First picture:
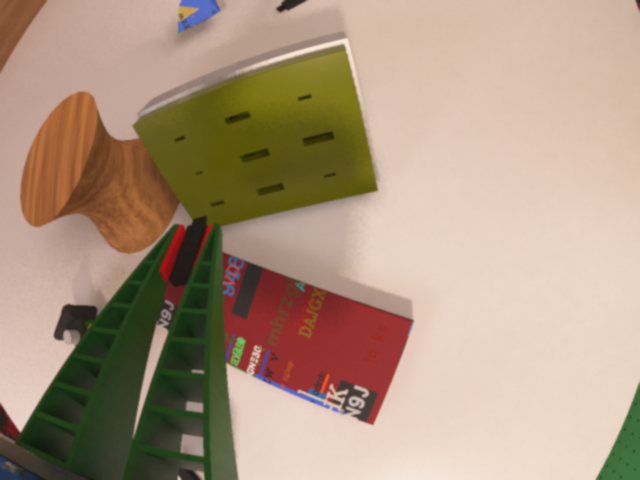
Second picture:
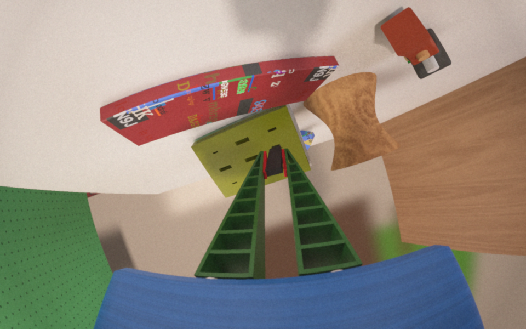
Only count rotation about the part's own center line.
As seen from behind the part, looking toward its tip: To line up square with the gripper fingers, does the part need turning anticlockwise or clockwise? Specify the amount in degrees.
12.8° clockwise
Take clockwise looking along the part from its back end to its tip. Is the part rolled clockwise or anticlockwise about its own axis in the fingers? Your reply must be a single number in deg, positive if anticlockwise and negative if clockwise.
12.8
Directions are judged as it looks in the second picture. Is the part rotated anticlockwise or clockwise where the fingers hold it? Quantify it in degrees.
12.8° anticlockwise
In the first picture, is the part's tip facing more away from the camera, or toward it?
away
